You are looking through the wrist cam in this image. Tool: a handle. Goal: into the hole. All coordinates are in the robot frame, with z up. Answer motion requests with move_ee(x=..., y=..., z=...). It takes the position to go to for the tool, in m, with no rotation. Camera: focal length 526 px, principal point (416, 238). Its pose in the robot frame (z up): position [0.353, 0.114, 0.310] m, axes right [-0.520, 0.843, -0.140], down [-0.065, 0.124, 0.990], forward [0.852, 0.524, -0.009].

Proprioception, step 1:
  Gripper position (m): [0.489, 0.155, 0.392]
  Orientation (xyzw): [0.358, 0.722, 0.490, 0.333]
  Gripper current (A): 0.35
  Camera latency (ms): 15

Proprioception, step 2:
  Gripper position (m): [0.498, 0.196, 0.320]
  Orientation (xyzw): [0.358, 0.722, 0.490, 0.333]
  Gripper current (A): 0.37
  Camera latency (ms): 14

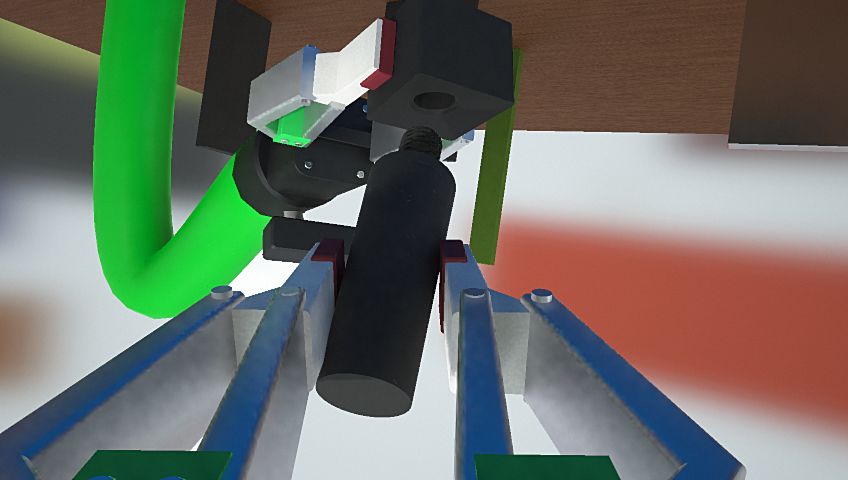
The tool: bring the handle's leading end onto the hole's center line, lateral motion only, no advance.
move_ee(x=0.504, y=0.206, z=0.322)
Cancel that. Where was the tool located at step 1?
[0.489, 0.155, 0.392]
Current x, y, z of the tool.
[0.498, 0.196, 0.320]
